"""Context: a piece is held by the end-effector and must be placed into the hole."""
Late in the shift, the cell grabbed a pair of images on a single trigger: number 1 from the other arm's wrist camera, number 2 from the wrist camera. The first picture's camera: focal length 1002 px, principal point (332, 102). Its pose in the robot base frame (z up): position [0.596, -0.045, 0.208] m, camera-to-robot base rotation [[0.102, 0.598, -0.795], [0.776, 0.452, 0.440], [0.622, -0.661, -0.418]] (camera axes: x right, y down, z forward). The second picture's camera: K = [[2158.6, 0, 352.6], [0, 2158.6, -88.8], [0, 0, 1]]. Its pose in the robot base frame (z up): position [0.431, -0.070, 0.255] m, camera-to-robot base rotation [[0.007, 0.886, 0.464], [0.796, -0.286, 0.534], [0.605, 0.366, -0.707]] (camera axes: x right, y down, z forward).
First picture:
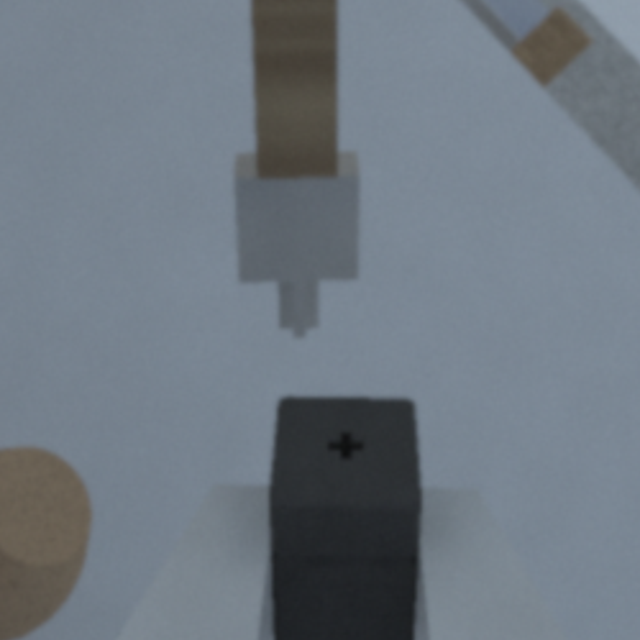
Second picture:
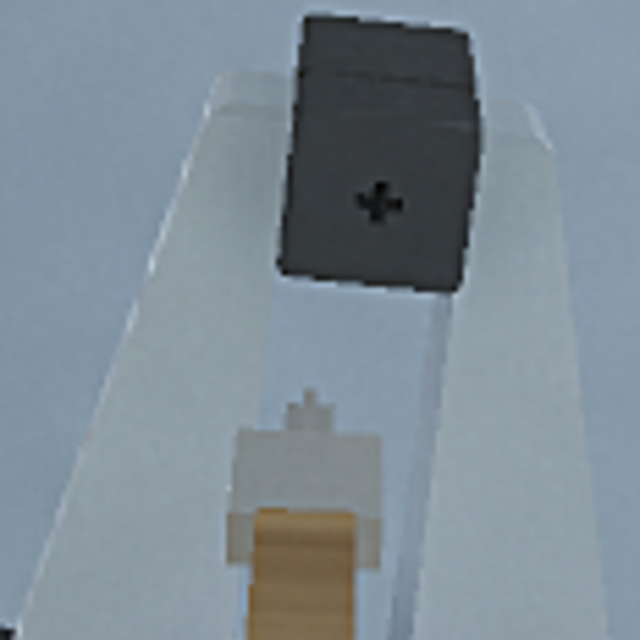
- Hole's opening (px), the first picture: (345, 445)
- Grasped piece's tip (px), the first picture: (299, 325)
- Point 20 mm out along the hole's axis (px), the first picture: (347, 292)
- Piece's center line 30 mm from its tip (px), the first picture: (294, 13)
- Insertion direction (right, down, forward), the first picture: [0.00, 0.90, 0.44]
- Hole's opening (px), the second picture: (379, 203)
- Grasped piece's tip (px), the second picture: (310, 410)
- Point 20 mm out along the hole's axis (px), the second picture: (381, 319)
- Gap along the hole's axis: 21.7 mm
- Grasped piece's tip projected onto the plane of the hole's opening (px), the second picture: (316, 275)
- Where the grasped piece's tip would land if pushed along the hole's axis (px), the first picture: (301, 498)
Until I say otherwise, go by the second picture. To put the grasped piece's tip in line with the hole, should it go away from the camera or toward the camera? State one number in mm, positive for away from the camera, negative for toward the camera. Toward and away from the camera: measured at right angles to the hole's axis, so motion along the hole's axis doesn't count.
-6.6
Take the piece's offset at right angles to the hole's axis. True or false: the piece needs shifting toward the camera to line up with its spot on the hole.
True
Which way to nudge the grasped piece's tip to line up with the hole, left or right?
Right
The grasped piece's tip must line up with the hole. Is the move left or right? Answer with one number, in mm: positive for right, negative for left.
5.0
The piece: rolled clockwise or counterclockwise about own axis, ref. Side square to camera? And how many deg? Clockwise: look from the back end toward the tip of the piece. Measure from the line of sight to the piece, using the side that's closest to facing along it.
Hard to tell from this view: probably between 24 degrees clockwise and 9 degrees counterclockwise. A closer look or another angle would help.
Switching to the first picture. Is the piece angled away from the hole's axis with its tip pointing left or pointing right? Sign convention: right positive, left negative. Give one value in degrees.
0
